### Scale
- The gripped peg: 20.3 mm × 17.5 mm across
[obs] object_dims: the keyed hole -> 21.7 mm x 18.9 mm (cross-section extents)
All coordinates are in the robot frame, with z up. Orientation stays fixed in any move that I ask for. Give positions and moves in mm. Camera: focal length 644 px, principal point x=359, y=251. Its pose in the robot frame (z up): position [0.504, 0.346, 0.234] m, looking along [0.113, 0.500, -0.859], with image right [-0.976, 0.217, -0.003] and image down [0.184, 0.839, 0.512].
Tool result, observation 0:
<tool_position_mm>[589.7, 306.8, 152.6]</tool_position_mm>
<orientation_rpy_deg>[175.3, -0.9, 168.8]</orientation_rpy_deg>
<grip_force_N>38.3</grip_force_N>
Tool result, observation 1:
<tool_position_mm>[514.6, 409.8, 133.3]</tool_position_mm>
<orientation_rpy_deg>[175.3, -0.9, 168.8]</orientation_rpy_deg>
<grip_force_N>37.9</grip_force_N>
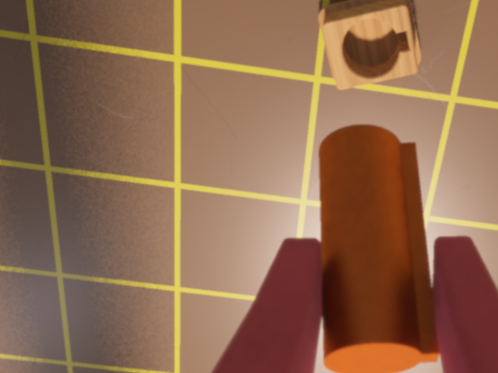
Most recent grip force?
37.9 N
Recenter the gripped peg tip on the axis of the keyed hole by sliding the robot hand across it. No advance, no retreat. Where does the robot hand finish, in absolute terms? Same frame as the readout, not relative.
[511.1, 410.1, 133.3]
